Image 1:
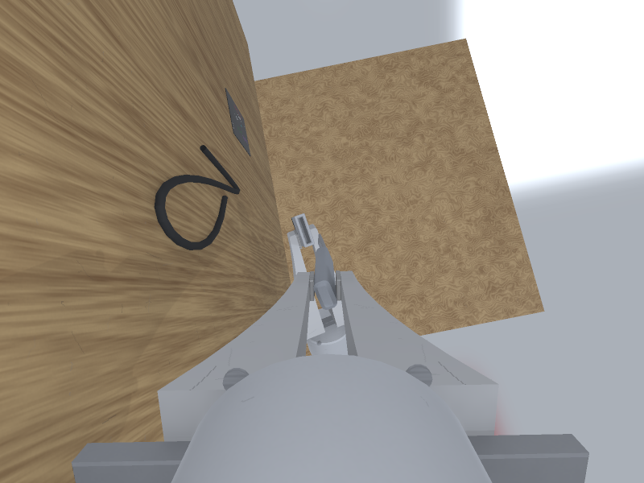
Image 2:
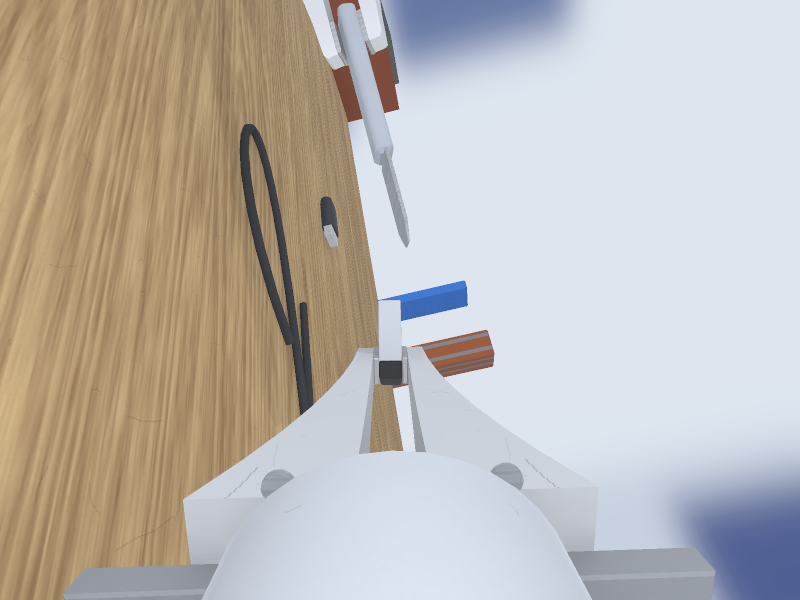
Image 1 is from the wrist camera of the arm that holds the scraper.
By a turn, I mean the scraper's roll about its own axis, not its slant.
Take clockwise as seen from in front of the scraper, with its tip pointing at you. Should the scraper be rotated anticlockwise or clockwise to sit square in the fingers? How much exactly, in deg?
anticlockwise, 21 degrees
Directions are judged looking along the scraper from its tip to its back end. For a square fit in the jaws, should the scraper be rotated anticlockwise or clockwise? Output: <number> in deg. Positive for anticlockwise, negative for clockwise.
21
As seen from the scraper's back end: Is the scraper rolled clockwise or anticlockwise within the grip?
anticlockwise
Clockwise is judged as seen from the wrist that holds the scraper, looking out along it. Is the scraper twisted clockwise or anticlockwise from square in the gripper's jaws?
anticlockwise
